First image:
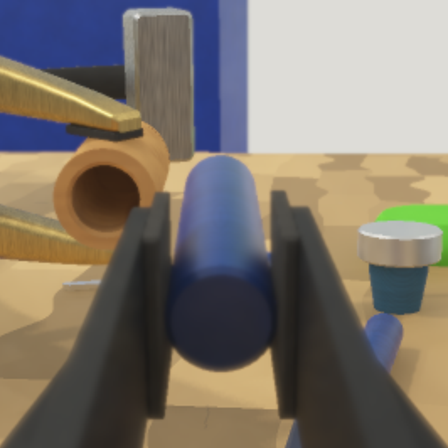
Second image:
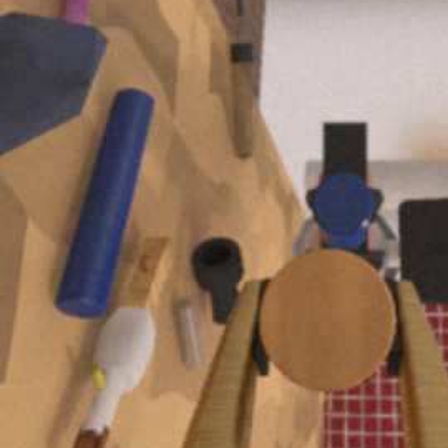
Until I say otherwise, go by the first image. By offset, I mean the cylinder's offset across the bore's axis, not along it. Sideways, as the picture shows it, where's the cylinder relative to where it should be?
Too far right
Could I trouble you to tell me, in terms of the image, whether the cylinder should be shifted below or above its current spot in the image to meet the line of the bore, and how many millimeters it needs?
Below, 3.5 mm
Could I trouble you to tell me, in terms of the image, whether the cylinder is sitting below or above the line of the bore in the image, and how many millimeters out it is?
Above, 3.5 mm
